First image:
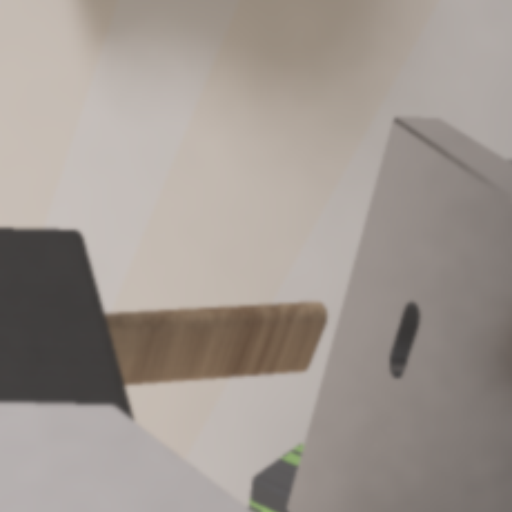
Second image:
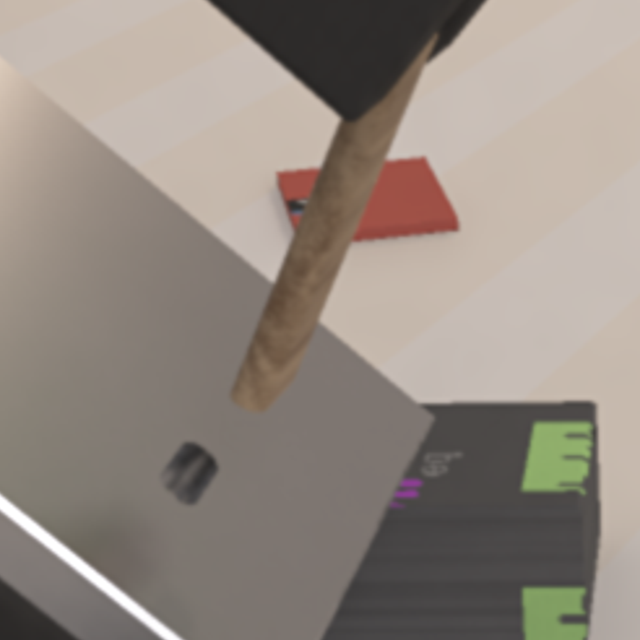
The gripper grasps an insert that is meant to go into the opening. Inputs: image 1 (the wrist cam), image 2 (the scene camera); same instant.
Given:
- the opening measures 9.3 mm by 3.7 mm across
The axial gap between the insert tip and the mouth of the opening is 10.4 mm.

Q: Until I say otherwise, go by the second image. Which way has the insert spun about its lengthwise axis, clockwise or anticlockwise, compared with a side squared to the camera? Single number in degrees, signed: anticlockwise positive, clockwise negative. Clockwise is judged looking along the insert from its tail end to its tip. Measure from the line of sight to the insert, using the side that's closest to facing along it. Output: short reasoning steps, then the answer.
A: Across its tip, its midline runs from [244, 376] to [280, 395]
Square to the camera, that would run from [243, 378] to [281, 393]
So it's rolled about 11° clockwise
Final answer: -11
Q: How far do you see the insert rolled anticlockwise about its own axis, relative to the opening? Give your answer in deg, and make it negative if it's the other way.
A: -5
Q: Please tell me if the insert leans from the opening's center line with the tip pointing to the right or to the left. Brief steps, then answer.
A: Tip at [262, 385]
20 mm back along its center line: [350, 171]
If it were straight, that would be at [416, 207]
The difference has a component of 73.3 px to the left
At about 13.49 px/mm, that's 73.3 / 13.49 = 5.4 mm
Its tail end leans asin(5.4 / 20) = 16° that way, so its tip points to the right
Final answer: Right
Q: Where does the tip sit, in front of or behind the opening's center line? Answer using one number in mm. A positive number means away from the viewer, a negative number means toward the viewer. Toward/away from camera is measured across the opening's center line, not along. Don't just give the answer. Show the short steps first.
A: The second image: tip at [262, 385], opening at [189, 473]
The first image: tip at [309, 337], opening at [404, 340]
Let g be the gap along the axis, d the offset away from the second image's camera, and s the offset to the right in the second image
s ≈ -0.1 mm
In the second image it looks 8.9 mm out along the axis: 0.86 g + 0.5 d = 8.9
In the first image it looks 0.0 mm across the axis (down is positive): 0.85 d - 0.53 s = 0.0
Solving: g = 10.4 mm, d = -0.1 mm
Final answer: -0.1
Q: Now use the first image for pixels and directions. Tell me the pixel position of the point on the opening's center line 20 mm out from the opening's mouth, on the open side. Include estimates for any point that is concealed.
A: [221, 334]
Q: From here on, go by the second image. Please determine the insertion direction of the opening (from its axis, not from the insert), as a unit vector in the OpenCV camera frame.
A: [-0.62, 0.63, 0.46]
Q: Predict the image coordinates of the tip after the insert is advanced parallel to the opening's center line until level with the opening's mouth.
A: [188, 472]
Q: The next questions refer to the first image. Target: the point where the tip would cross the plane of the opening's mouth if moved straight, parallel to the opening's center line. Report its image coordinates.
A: [404, 340]
